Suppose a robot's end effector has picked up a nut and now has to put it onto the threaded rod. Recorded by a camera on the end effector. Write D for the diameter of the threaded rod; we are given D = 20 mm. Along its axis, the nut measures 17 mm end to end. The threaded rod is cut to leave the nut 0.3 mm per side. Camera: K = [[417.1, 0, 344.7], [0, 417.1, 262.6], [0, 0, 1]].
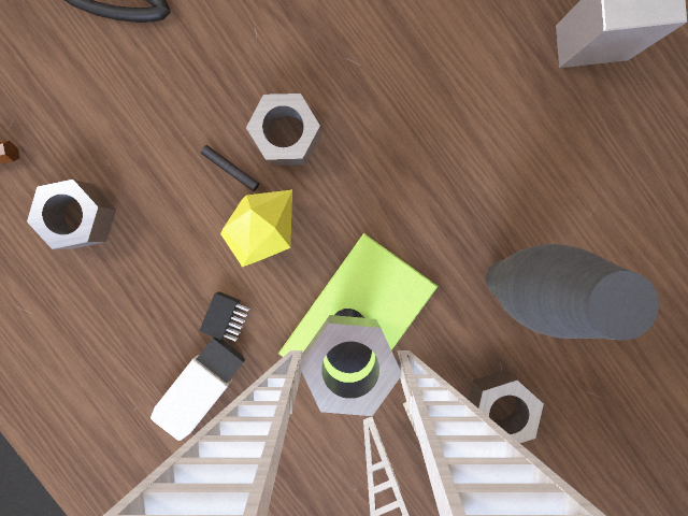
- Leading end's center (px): (349, 356)
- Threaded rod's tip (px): (349, 350)
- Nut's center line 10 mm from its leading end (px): (350, 364)
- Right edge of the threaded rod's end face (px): (370, 350)
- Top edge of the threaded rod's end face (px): (349, 329)
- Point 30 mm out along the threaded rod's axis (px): (349, 373)
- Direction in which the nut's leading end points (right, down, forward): [-0.02, -0.05, 1.00]
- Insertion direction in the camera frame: [0.00, -0.05, 1.00]

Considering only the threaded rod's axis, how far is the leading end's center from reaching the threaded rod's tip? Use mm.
Unclear when looking along the axis: roughly 0 to 11 mm. A side view would help.
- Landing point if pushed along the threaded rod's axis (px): (349, 351)
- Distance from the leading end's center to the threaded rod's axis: 0.3 mm
